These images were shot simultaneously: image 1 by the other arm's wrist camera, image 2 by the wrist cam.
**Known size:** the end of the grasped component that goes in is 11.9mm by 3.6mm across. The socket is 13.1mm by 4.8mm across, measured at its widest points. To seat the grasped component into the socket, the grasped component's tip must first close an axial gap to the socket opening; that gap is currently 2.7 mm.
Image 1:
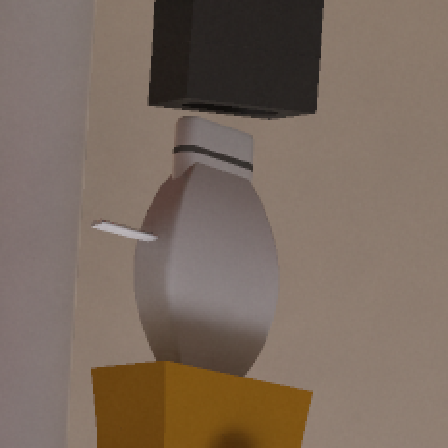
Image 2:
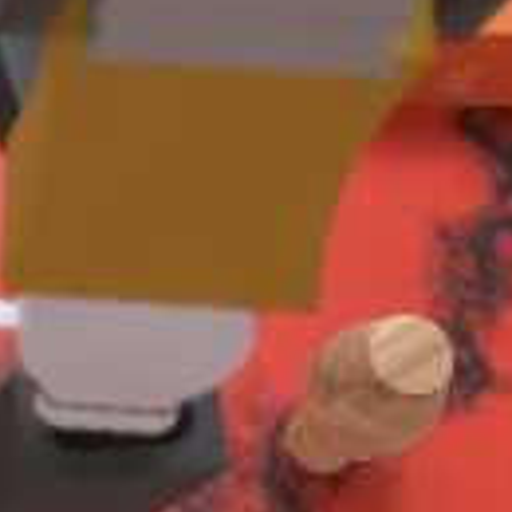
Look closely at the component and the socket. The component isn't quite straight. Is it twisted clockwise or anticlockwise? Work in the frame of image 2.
clockwise
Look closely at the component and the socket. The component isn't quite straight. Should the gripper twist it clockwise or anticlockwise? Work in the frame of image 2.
anticlockwise
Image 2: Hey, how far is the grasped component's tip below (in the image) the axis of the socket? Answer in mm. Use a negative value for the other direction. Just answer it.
-0.2
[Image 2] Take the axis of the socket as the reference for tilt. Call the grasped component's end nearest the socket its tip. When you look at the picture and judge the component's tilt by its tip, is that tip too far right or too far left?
The tip is too far right.
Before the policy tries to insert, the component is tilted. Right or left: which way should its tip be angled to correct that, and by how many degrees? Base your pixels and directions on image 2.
Left, 7 degrees
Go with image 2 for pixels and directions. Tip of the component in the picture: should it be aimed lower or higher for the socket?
higher
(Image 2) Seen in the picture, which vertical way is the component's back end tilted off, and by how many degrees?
Up, 12°
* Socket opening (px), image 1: [230, 109]
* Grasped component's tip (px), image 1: [215, 128]
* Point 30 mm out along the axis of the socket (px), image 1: [213, 346]
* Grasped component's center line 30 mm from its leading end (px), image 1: [202, 366]
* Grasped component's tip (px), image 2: [104, 411]
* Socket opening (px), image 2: [121, 421]
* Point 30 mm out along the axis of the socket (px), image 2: [233, 327]
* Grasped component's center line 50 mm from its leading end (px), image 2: [201, 83]
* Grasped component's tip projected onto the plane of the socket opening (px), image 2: [96, 419]
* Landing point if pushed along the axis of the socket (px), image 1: [216, 107]
